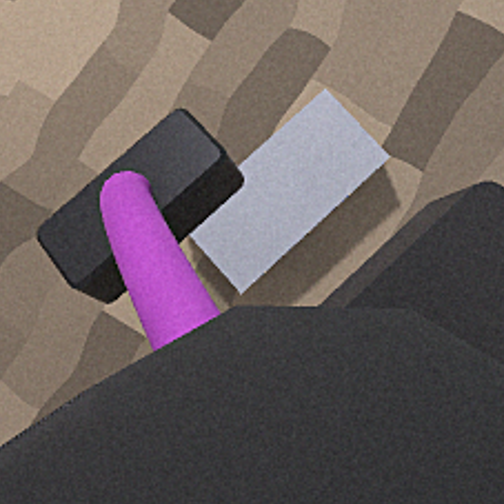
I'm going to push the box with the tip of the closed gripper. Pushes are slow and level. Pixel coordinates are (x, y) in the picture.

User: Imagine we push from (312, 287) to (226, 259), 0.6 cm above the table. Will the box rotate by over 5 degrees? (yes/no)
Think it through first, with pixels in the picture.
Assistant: In the picture, it goes mostly left.
The center of mass is at (284, 191).
The push's line passes below the center of mass.
Pushing left, below the center of mass, turns it clockwise.
Answer: yes
